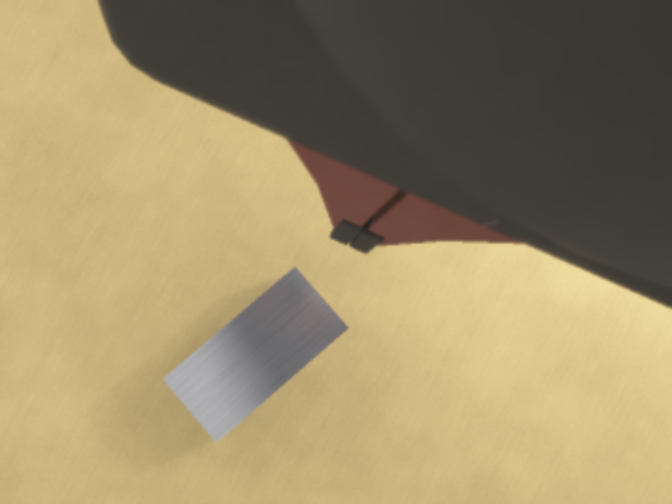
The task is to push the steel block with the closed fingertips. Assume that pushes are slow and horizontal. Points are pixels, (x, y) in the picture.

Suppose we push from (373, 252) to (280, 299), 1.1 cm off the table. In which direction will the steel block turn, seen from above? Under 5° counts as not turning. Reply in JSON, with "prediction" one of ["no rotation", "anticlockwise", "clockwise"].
{"prediction": "anticlockwise"}
